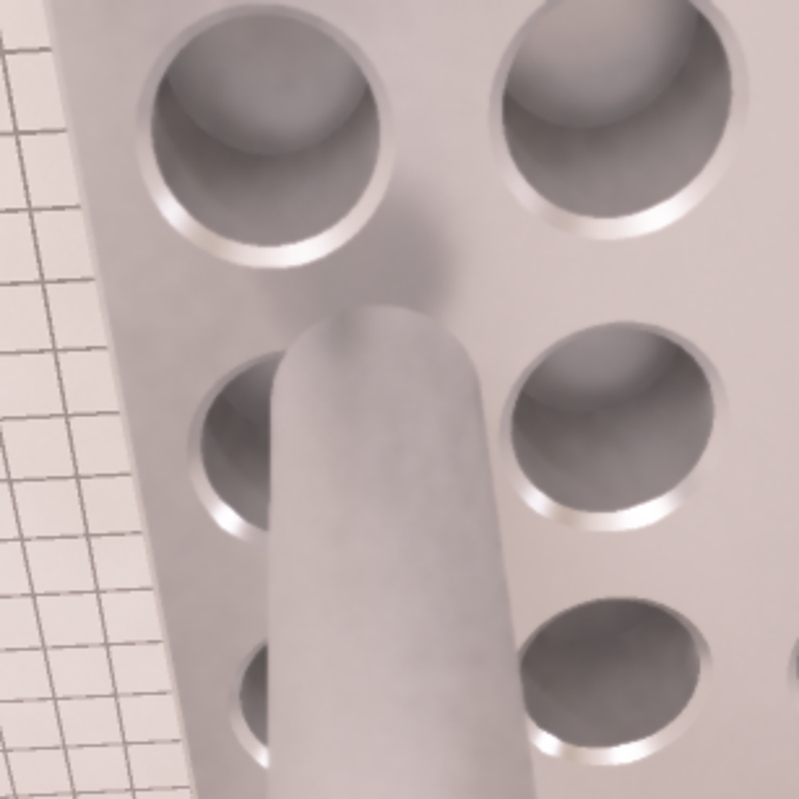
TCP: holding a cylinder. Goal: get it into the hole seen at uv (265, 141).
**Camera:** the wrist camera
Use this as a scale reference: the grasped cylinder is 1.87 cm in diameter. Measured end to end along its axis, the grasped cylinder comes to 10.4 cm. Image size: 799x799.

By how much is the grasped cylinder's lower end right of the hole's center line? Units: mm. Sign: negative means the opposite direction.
9.1

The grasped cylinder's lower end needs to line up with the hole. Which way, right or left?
left

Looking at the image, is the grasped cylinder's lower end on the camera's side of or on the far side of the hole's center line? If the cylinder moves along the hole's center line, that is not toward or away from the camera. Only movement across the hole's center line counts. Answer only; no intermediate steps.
far side

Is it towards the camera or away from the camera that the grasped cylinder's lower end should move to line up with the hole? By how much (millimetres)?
towards, 17.9 mm
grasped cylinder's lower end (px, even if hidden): (375, 393)
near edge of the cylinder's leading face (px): (375, 316)
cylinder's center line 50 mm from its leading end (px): (398, 747)
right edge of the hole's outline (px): (380, 140)
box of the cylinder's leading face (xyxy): [293, 316, 457, 466]
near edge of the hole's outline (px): (260, 20)
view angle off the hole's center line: 22.1°
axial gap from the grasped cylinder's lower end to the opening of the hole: 10.8 mm
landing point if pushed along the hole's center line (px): (372, 335)
